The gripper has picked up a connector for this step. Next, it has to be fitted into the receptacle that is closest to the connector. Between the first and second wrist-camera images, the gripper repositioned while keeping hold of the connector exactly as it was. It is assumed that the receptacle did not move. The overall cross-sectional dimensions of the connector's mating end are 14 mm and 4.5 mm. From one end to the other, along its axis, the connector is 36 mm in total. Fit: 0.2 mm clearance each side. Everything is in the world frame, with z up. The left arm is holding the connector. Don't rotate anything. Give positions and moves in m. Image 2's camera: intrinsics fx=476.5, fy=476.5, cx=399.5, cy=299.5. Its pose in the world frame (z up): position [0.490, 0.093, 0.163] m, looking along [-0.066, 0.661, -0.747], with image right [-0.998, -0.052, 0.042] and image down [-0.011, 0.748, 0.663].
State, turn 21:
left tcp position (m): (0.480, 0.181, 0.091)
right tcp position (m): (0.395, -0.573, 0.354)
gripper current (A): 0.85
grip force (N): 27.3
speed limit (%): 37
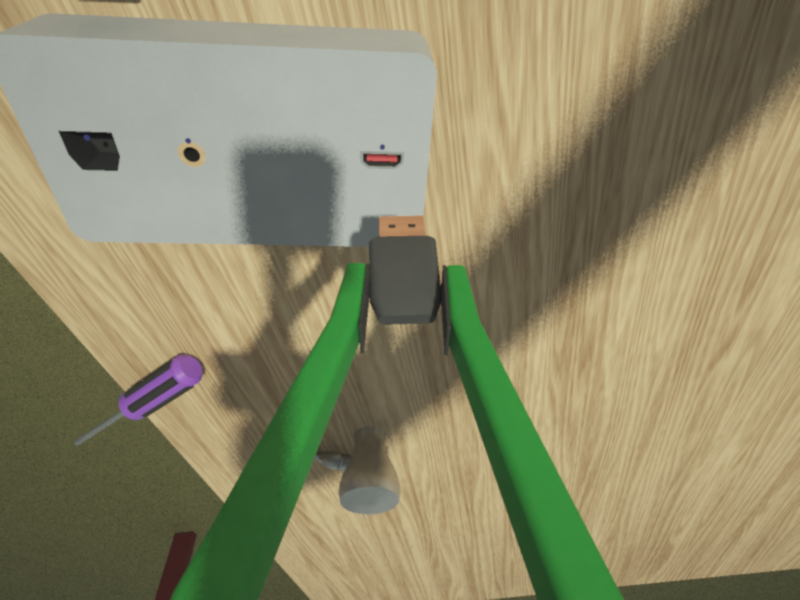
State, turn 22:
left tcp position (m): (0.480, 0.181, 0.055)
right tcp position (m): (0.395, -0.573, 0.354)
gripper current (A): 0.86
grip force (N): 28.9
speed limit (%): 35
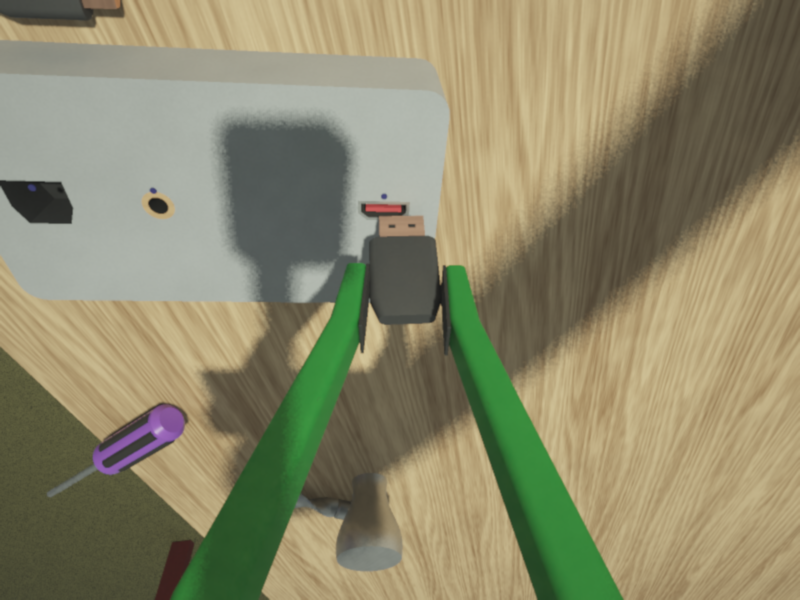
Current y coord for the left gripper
0.181 m
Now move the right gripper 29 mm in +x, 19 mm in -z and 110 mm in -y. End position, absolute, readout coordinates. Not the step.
(0.424, -0.683, 0.335)
